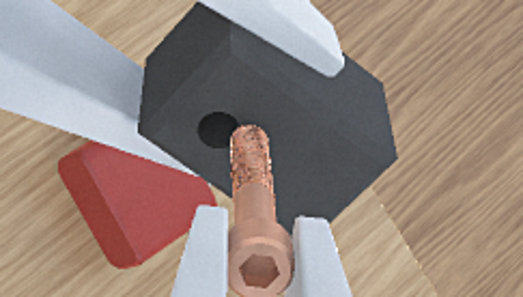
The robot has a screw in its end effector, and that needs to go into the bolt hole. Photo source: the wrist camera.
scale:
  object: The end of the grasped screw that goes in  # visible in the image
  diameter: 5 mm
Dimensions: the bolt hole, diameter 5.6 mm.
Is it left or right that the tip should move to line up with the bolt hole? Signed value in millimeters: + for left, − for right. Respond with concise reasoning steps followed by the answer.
Tip at (248, 141), bolt hole at (218, 130)
Gap along the axis ≈ 1.7 mm
Pushed straight in, it lands at (248, 134)
Its miss has a component of 30.1 px right
Scale that way ≈ 7.68 px/mm
Offset = 30.1 / 7.68 = 3.9 mm
=> 3.9
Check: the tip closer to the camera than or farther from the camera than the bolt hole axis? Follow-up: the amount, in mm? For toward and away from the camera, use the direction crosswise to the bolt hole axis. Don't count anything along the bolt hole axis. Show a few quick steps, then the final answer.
Tip at (248, 141), bolt hole at (218, 130)
Gap along the axis ≈ 1.7 mm
Pushed straight in, it lands at (248, 134)
Its miss has a component of 4.7 px farther from the camera
Scale that way ≈ 6.61 px/mm
Offset = 4.7 / 6.61 = 0.7 mm
=> farther, 0.7 mm
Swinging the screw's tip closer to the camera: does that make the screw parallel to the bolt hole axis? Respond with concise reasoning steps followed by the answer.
Tip at (248, 141)
30 mm back along its center line: (257, 252)
If it were straight, that would be at (252, 280)
The difference has a component of 27.2 px closer to the camera
At about 7.37 px/mm, that's 27.2 / 7.37 = 3.7 mm
Its tail end leans asin(3.7 / 30) = 7° that way, so its tip points farther from the camera
=> yes
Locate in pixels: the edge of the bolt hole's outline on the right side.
(240, 130)
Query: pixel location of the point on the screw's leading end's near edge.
(248, 124)
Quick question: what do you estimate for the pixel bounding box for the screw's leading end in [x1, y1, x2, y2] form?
[230, 124, 267, 158]
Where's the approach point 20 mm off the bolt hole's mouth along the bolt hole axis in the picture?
(217, 216)
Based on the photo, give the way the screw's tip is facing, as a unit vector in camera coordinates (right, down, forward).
[-0.02, -0.41, 0.91]
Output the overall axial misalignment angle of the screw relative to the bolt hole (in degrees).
7°
